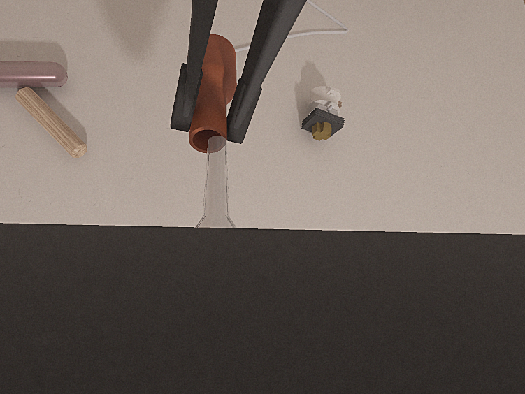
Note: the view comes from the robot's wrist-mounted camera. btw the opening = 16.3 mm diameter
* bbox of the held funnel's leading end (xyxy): [207, 135, 226, 148]
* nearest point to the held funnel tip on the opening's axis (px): [207, 142]
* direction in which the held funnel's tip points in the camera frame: [0.05, -0.86, 0.50]
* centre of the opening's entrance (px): [207, 140]
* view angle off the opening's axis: 46.7°
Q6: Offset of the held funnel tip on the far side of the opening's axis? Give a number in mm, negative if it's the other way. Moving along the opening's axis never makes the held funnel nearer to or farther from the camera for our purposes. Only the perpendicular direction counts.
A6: -0.1
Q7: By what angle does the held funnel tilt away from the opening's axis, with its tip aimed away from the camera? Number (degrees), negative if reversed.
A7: 0.0
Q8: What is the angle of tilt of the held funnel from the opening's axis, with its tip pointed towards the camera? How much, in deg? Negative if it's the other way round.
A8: 0.0
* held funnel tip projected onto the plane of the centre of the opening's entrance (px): [217, 140]
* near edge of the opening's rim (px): [207, 129]
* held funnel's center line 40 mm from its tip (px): [216, 207]
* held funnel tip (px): [217, 142]
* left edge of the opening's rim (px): [192, 140]
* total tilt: 0.3°
